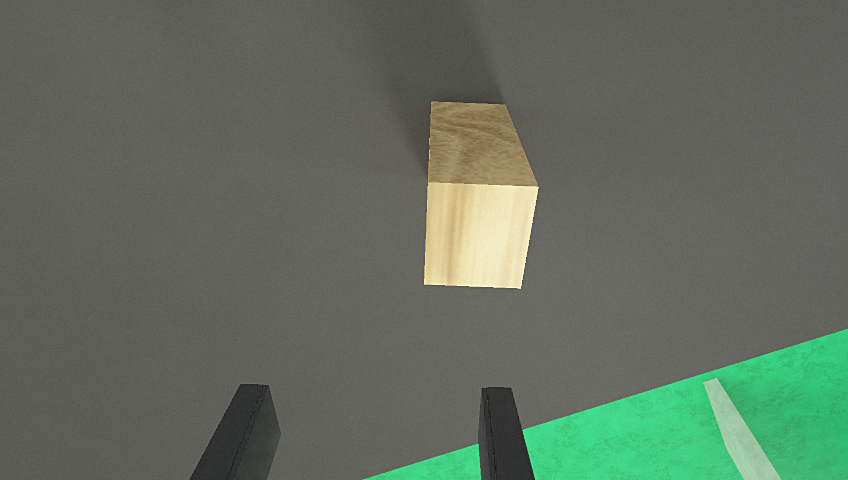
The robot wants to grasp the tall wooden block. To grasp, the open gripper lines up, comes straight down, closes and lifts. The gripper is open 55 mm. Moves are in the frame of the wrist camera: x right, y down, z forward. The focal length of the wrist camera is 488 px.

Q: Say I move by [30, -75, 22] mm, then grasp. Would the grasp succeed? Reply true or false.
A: true

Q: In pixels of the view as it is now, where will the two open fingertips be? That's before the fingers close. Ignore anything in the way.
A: [390, 147] and [565, 147]

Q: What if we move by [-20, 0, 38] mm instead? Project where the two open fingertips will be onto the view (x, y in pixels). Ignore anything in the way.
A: [252, 371] and [410, 373]

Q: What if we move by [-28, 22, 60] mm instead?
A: [251, 413] and [390, 415]
